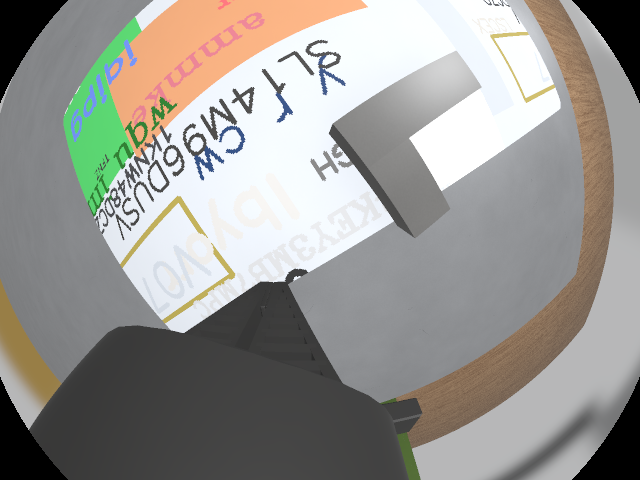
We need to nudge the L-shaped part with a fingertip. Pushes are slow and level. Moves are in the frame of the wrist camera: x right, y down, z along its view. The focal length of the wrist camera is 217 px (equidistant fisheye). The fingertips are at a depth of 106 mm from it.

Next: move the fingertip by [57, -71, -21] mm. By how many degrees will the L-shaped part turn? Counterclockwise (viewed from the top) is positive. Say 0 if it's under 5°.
0

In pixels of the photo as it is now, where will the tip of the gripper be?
[395, 137]

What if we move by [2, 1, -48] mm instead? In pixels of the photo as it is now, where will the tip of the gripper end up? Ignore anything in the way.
[247, 328]
